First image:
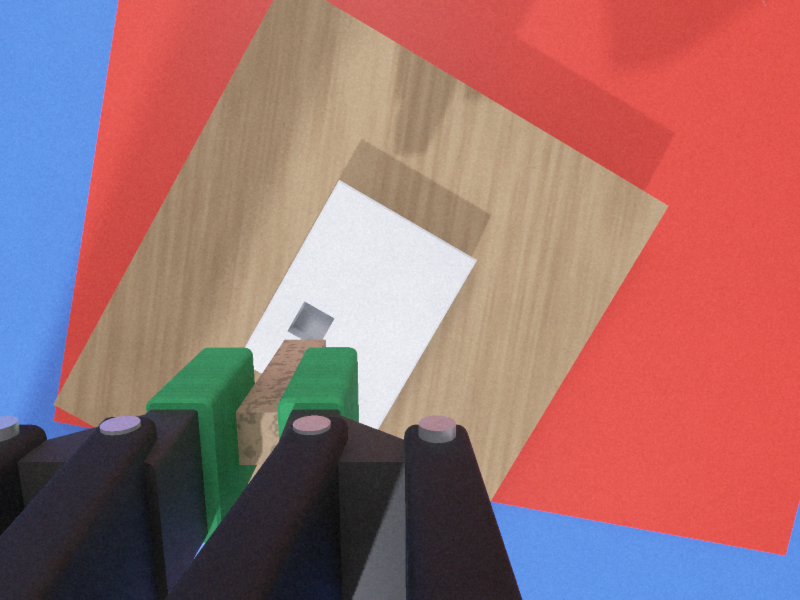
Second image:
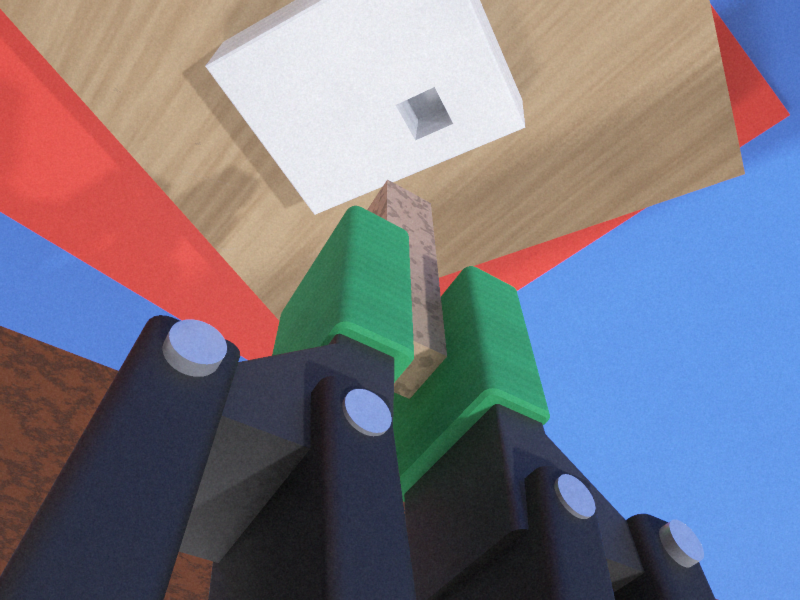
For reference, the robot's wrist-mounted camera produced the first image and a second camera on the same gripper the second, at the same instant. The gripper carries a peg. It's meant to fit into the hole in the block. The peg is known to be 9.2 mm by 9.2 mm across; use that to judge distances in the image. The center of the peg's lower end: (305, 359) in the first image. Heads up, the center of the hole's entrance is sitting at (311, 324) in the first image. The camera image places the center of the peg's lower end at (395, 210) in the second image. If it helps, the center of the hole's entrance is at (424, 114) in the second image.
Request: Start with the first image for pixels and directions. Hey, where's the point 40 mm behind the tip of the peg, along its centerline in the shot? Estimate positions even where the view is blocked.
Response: (267, 436)
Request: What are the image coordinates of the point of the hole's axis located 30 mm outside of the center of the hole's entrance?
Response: (296, 339)
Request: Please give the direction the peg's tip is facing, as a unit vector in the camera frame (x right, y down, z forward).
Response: [0.01, -0.22, 0.97]
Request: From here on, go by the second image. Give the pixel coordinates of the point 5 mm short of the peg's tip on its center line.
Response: (396, 224)
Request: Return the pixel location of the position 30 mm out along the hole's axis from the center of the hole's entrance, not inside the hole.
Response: (415, 184)
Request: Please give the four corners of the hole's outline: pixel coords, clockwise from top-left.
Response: (395, 105), (434, 86), (453, 123), (415, 140)
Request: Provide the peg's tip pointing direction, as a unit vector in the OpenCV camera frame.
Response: [-0.01, -0.61, 0.80]
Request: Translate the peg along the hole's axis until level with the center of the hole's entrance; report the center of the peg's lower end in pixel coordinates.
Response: (413, 97)
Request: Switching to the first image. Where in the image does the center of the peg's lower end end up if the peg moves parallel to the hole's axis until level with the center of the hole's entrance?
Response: (326, 331)
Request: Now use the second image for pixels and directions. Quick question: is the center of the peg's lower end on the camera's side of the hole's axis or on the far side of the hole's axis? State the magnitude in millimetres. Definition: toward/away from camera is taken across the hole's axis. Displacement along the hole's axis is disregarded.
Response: Camera's side, 4 mm
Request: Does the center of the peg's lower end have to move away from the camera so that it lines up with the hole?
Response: Yes
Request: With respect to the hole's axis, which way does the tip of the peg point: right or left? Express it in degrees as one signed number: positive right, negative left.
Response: -5
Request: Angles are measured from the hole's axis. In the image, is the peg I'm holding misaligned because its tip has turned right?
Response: No
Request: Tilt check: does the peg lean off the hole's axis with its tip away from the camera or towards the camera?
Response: Away
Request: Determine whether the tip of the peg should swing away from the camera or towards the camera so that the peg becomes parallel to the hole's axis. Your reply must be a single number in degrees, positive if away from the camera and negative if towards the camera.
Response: -7
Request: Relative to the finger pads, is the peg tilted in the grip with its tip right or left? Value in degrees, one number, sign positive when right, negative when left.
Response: 0
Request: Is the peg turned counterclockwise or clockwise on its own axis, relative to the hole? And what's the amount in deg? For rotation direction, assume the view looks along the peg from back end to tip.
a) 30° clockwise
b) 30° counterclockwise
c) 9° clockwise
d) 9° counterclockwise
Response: b
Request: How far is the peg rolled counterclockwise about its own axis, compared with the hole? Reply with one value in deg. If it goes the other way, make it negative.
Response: 30
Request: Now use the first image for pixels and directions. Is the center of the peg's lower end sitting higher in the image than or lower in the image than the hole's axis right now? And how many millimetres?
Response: Lower, 2 mm
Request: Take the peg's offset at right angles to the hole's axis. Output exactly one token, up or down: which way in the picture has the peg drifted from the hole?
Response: down
